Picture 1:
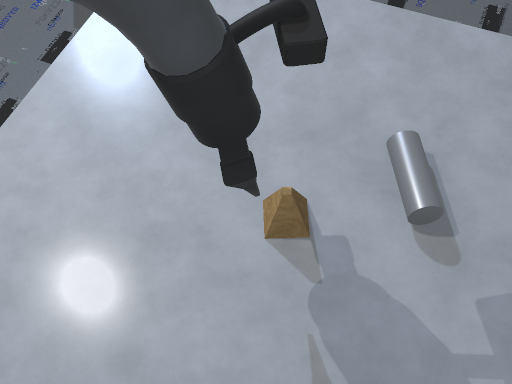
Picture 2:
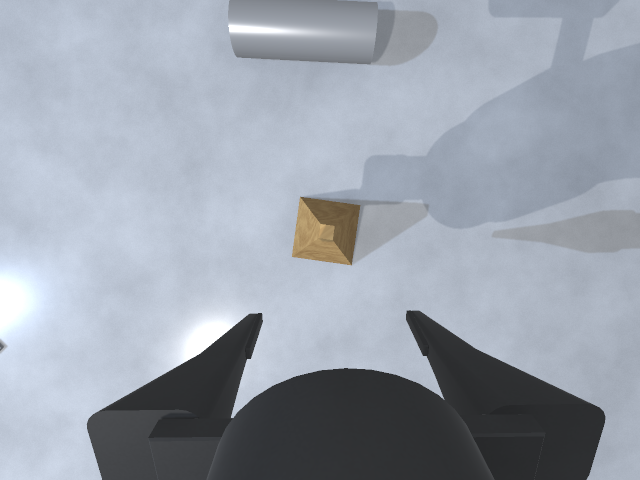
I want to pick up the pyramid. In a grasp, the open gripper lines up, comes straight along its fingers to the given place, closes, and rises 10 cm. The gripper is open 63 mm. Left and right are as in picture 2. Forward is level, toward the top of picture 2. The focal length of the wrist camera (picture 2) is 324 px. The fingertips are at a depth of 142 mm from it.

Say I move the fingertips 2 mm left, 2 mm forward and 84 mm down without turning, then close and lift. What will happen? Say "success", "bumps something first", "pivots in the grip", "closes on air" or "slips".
closes on air
